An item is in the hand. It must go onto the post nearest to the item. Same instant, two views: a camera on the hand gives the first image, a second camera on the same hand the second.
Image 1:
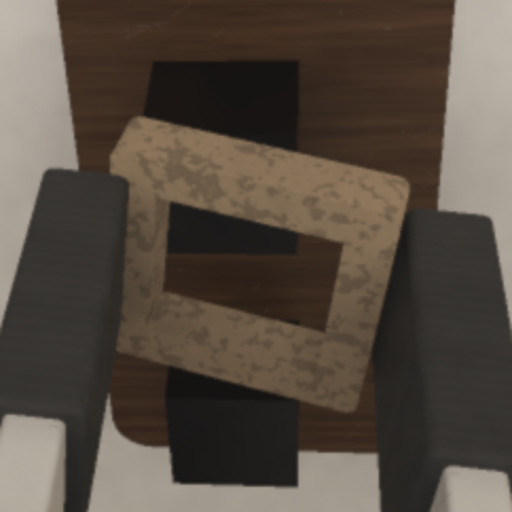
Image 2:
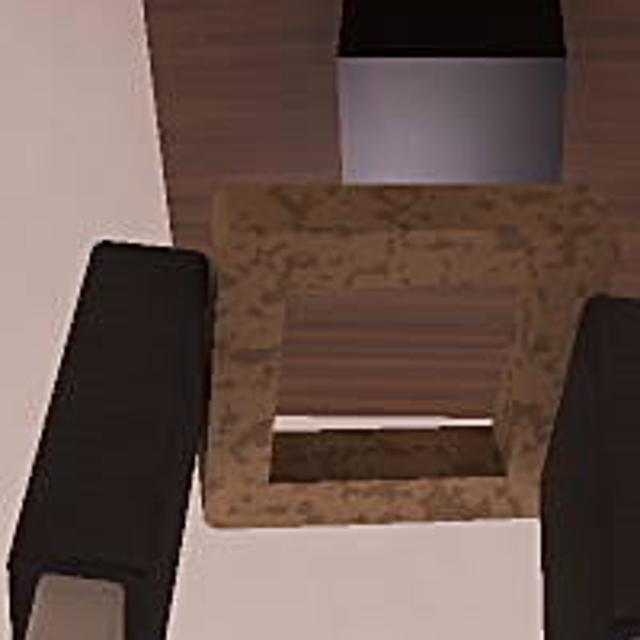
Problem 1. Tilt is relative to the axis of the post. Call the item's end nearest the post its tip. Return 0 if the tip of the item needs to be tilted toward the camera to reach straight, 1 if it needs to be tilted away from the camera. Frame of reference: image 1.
1
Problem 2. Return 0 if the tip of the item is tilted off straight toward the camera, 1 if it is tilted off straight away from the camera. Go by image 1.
0
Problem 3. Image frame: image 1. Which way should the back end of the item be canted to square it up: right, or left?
It should be canted right.
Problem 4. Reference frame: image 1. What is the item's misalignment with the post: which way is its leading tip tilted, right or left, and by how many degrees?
Right, 11.3 degrees
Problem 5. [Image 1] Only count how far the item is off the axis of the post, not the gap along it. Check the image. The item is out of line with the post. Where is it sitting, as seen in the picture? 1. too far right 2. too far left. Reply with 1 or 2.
1
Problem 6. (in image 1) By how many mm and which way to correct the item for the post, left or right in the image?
5 mm left
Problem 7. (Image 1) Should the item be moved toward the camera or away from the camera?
away from the camera
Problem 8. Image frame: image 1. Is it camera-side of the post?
Yes.
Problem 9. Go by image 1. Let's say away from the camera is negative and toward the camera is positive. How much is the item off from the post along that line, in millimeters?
+7 mm
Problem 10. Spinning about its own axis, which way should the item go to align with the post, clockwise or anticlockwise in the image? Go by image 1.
It should go anticlockwise.
